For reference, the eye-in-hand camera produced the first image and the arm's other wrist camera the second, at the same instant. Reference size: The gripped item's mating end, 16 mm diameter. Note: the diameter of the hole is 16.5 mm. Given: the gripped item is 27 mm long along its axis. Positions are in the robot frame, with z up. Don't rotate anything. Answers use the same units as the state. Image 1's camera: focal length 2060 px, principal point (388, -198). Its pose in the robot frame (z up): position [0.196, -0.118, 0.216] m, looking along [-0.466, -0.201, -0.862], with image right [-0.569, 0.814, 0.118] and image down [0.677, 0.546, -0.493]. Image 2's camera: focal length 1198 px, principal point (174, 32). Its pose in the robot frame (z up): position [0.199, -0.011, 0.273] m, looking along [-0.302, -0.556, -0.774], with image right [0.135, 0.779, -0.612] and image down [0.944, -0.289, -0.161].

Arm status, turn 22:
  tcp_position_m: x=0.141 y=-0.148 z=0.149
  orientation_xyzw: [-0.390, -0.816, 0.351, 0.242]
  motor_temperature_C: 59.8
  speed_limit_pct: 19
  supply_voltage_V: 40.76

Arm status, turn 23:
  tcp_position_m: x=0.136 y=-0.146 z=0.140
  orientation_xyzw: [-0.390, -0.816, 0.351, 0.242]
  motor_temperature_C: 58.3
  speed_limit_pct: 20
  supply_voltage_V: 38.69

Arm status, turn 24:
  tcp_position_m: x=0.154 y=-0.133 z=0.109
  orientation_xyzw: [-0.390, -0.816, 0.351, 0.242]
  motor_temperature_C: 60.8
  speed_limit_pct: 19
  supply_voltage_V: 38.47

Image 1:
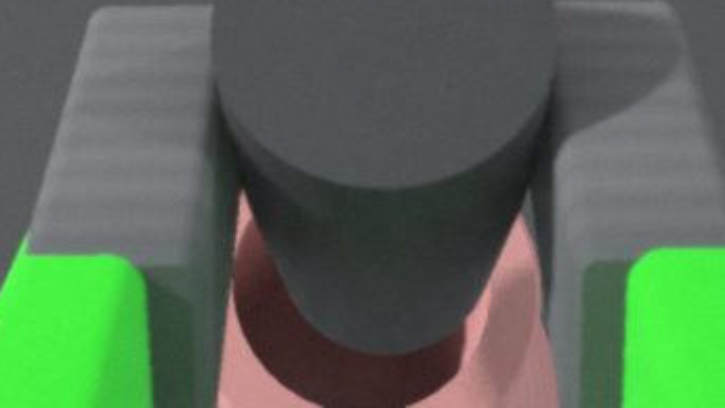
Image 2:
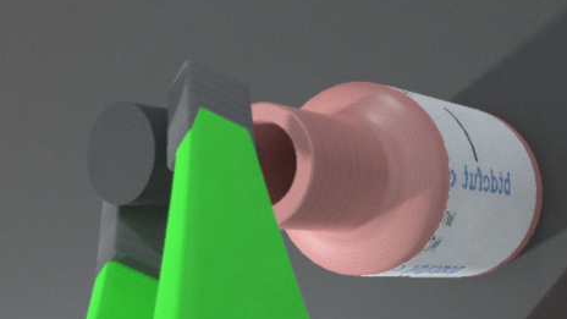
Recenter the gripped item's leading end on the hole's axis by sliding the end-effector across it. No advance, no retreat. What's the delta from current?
x=0.000 y=-0.001 z=0.000

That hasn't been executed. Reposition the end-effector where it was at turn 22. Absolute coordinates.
x=0.141 y=-0.148 z=0.149
